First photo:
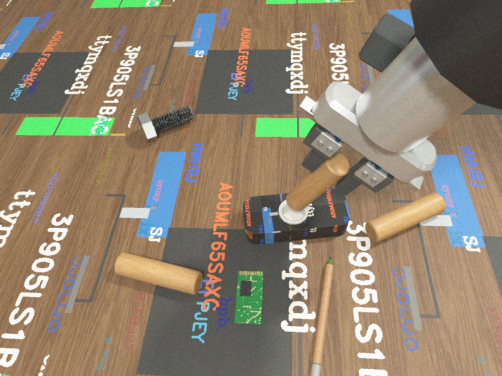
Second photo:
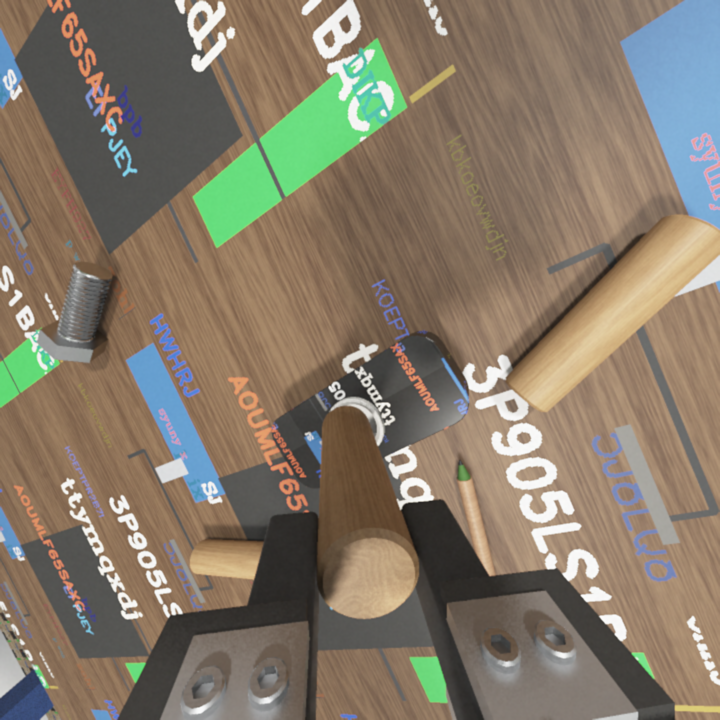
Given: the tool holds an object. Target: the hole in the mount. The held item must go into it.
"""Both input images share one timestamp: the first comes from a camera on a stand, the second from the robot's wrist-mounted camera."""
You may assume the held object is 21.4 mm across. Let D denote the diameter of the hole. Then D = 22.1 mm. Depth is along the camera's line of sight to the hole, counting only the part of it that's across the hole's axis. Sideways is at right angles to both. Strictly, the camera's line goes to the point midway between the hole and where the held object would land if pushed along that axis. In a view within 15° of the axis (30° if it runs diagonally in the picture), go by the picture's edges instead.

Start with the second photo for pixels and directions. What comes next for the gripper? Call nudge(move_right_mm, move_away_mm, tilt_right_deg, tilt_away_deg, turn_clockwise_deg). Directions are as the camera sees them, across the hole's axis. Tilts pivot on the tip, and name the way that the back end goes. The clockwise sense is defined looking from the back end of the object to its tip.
nudge(2.9, 3.1, -18, 17, 0)
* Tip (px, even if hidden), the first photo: [295, 201]
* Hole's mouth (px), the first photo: [293, 210]
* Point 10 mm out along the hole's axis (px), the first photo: [293, 204]
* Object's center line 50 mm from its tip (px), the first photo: [320, 179]
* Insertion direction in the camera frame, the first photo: [0.06, 0.59, 0.80]
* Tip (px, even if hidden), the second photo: [346, 427]
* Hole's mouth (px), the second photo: [354, 427]
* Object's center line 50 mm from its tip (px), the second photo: [356, 491]
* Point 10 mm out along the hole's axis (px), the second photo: [346, 436]
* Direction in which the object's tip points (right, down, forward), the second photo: [-0.10, -0.17, 0.98]
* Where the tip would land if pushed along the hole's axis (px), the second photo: [353, 419]
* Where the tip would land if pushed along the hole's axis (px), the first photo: [295, 206]
